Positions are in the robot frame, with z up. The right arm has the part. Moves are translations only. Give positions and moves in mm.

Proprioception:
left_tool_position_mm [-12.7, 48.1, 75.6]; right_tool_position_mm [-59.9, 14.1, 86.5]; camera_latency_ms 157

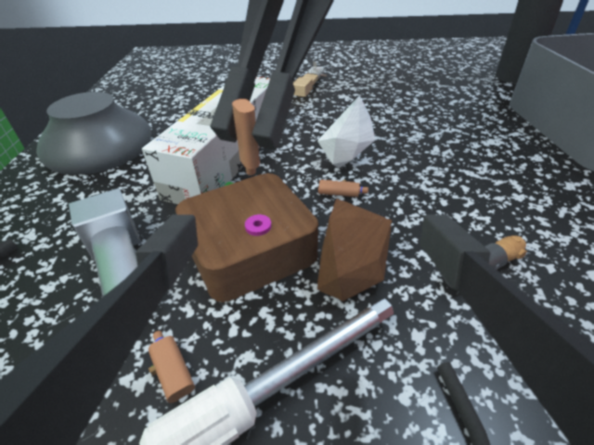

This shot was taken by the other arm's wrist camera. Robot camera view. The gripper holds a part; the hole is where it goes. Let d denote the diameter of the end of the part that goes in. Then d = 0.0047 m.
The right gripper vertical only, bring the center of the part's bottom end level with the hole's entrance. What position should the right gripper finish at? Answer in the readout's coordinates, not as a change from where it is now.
[-59.9, 14.1, 52.5]
